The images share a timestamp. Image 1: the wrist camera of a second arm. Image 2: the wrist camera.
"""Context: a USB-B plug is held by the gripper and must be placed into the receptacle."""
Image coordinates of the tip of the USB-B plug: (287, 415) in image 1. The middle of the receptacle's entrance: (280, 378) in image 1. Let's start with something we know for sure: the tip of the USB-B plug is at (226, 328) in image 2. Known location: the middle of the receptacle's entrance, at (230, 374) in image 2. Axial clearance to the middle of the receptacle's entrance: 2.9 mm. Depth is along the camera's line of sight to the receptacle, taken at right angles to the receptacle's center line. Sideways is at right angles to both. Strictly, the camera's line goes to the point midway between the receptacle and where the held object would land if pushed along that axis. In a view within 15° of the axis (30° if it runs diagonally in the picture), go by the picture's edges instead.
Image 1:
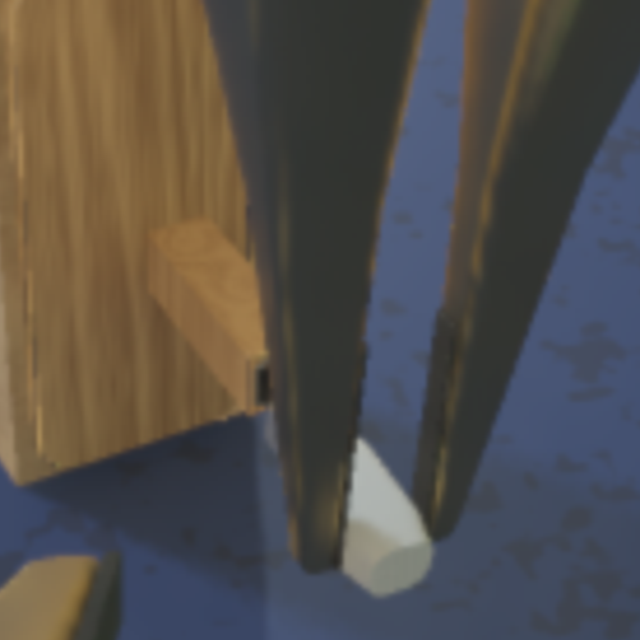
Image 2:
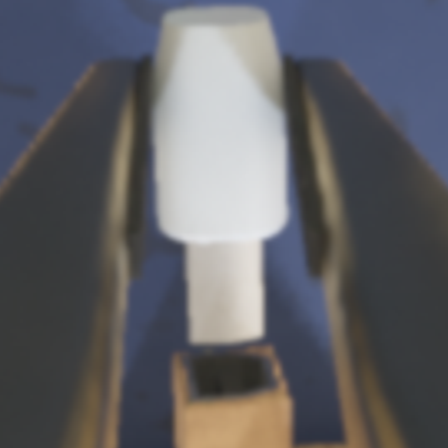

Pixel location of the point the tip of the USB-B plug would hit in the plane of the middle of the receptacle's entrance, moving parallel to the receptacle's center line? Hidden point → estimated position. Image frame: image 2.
(226, 351)
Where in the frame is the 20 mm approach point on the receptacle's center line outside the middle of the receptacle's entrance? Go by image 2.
(228, 200)
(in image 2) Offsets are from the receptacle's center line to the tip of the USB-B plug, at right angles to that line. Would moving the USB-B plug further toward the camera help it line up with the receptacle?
Yes
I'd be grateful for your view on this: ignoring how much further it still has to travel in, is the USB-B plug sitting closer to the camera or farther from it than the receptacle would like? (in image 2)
farther
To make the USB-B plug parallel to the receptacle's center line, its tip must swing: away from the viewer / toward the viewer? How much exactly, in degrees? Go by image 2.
5 deg away
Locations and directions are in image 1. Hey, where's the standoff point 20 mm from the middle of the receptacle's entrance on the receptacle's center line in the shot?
(344, 457)
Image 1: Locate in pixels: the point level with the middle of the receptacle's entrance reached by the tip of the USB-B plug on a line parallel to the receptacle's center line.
(278, 404)
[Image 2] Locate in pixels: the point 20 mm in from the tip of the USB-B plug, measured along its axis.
(220, 148)
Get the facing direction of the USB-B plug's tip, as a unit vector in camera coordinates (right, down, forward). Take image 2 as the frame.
[0.03, 0.99, 0.10]
